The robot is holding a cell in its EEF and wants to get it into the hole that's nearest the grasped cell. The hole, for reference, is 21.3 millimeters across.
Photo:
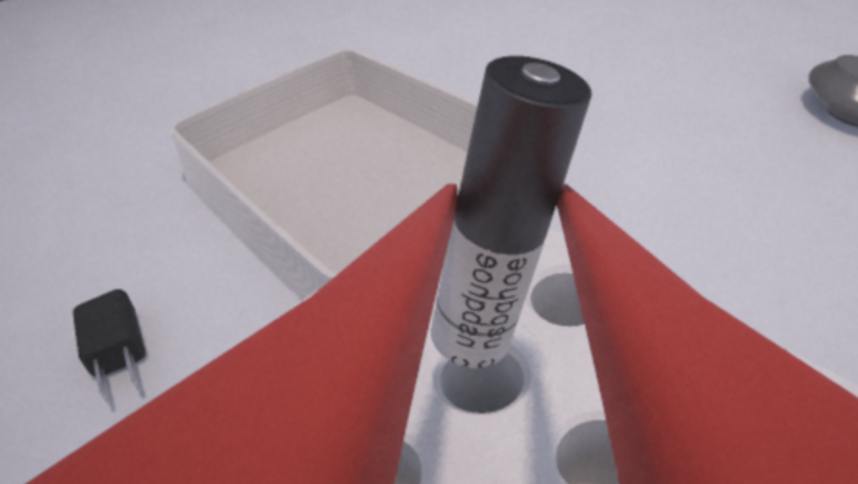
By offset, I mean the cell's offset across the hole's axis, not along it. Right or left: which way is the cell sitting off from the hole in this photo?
left
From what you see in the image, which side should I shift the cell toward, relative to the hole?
The right
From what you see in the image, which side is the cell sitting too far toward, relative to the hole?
The left
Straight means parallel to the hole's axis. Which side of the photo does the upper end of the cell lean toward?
The right.
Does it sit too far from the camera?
No.
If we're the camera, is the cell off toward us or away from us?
toward us
